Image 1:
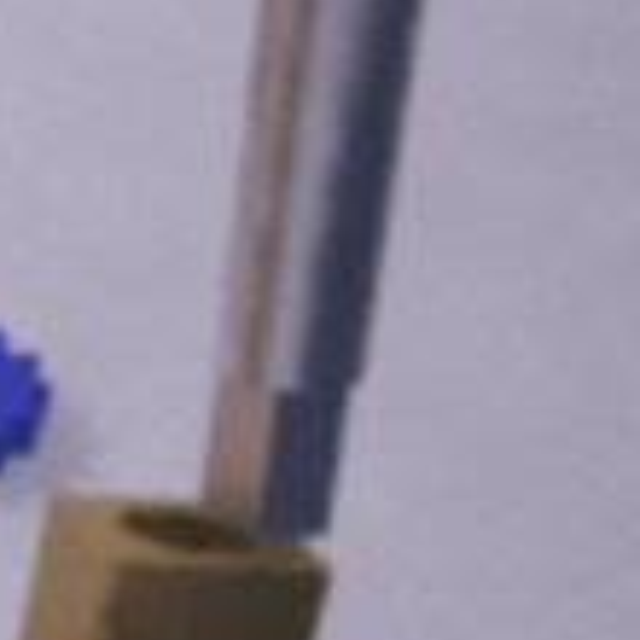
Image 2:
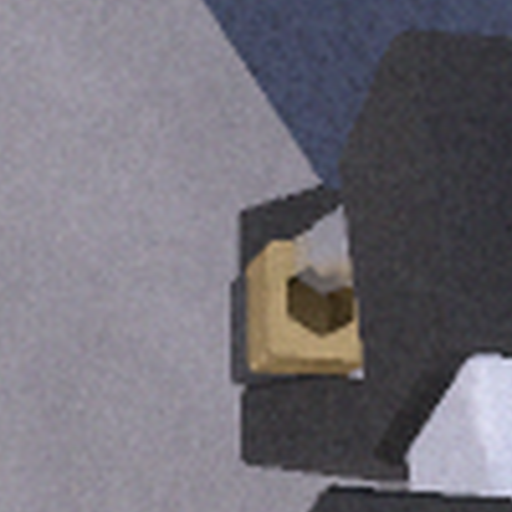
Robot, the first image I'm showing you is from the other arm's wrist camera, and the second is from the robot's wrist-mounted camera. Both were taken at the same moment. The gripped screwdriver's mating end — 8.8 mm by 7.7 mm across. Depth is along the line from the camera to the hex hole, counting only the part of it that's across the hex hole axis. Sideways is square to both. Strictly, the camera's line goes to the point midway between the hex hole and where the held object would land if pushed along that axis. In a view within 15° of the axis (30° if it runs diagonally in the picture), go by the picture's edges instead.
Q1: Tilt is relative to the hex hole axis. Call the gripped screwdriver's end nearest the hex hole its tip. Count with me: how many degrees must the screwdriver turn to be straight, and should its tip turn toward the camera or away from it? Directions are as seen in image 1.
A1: 3 degrees, toward the camera.
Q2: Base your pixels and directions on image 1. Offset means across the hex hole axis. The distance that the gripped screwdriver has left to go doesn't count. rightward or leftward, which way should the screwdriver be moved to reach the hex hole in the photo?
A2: leftward
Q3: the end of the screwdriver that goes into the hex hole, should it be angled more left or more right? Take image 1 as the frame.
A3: left
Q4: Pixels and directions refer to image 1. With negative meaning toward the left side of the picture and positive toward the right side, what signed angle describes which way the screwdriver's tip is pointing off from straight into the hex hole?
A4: +5°
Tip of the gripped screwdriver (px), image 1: (265, 522)
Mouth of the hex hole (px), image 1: (185, 530)
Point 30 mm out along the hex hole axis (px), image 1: (301, 47)
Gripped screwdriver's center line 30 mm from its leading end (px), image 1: (336, 36)
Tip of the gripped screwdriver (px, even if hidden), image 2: (323, 259)
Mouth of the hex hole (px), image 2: (320, 300)
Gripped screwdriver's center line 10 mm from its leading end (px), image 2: (345, 249)
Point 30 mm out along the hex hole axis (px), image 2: (392, 242)
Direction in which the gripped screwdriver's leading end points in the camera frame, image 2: [-0.04, 0.26, 0.97]
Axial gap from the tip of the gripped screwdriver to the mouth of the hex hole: 0.9 mm
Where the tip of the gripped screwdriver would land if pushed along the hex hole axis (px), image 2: (321, 261)
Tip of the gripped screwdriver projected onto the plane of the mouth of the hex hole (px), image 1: (262, 535)
